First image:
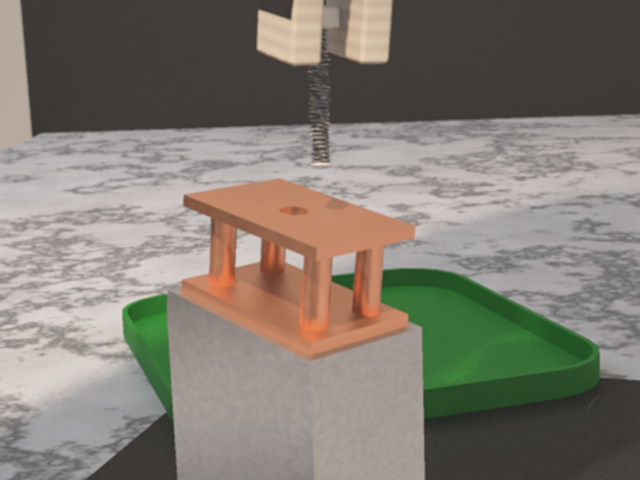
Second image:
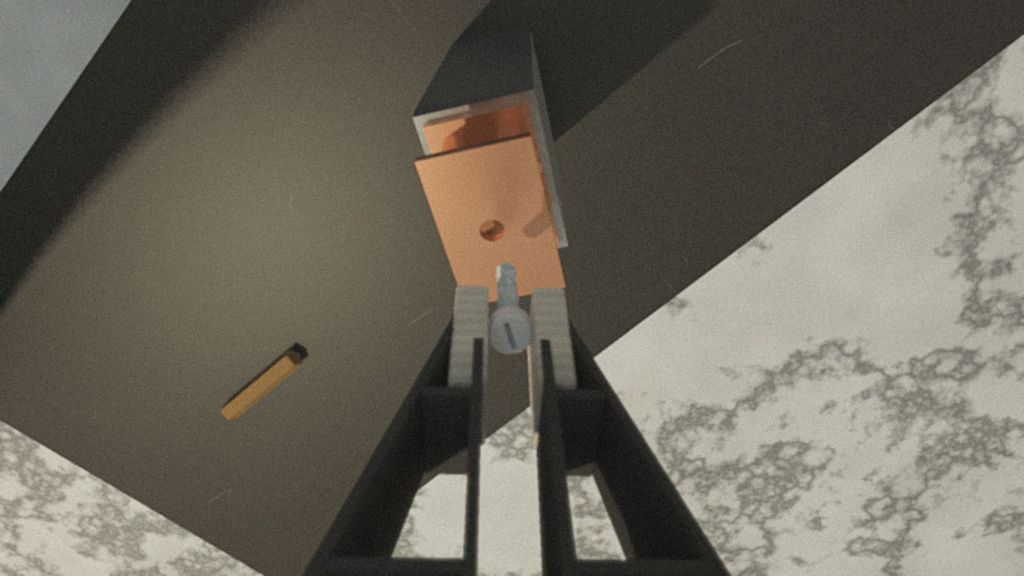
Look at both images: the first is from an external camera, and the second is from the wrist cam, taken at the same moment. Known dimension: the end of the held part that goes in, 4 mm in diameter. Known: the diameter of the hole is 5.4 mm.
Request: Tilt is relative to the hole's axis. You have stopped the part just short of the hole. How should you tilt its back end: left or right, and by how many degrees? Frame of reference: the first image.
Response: Right, 4.7°
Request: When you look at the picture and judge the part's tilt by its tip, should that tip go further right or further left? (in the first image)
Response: The tip should go further left.
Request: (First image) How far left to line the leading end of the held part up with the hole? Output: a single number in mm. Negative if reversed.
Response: 4.3
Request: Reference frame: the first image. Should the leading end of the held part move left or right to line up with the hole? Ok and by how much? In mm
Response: 4.3 mm left
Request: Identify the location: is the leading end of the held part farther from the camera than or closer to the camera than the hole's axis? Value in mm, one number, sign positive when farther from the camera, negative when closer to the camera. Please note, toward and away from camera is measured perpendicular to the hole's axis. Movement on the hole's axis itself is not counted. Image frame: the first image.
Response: -1.9
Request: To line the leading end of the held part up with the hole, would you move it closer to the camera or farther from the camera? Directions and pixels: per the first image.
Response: farther
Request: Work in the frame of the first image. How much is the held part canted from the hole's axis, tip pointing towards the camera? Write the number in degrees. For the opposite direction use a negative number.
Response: 10.7
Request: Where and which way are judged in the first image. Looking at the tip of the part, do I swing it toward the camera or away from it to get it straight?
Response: Away
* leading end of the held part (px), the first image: [321, 164]
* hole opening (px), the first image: [294, 210]
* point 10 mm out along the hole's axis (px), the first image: [297, 157]
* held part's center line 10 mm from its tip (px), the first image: [319, 108]
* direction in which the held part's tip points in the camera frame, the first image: [0.02, 0.99, 0.12]
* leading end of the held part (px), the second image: [505, 270]
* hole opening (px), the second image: [492, 230]
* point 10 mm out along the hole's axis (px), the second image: [491, 257]
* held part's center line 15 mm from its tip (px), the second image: [508, 302]
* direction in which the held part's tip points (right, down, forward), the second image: [-0.03, -0.42, 0.91]
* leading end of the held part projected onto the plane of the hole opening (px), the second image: [505, 245]
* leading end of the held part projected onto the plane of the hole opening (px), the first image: [318, 215]
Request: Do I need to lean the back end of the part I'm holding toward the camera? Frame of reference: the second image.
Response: No.
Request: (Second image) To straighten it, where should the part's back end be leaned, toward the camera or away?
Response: It should be leaned away from the camera.
